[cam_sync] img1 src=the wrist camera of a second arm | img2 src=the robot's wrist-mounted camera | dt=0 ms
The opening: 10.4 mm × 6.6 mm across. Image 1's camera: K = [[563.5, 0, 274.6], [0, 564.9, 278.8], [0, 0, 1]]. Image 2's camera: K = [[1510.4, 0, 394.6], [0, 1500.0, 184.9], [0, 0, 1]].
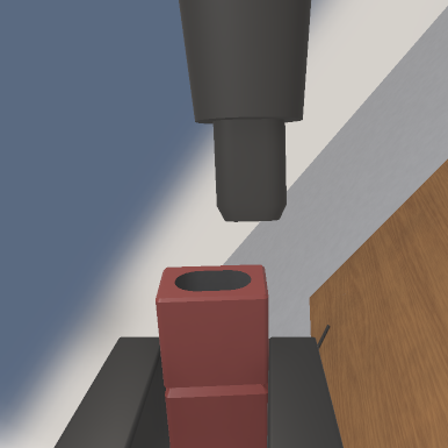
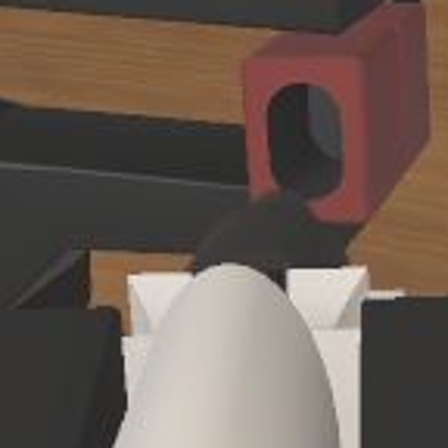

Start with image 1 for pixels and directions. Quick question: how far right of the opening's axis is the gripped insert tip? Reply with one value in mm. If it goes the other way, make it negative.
5.5

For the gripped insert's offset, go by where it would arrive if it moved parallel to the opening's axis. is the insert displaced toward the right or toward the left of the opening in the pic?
toward the right

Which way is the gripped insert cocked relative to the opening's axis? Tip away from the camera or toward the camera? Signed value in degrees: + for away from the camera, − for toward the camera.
-14

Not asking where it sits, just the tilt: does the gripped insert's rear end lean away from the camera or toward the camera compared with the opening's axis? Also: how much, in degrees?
Away, 14°

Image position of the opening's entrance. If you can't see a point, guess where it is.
(213, 280)

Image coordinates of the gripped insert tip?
(252, 220)

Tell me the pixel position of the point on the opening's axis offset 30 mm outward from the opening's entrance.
(200, 40)

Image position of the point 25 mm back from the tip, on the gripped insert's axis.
(245, 15)

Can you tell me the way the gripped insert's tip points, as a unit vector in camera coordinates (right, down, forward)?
[0.02, 0.98, 0.20]

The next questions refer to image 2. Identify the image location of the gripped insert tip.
(283, 235)

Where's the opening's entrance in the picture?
(304, 142)

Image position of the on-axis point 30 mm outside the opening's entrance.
(178, 264)

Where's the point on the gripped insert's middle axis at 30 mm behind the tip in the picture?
(254, 392)

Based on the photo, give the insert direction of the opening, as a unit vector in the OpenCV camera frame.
[0.22, -0.30, 0.93]

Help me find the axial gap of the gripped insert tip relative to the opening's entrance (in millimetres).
8.4 mm

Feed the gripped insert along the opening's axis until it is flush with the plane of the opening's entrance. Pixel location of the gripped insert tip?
(312, 204)

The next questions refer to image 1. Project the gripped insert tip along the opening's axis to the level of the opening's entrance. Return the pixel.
(253, 278)
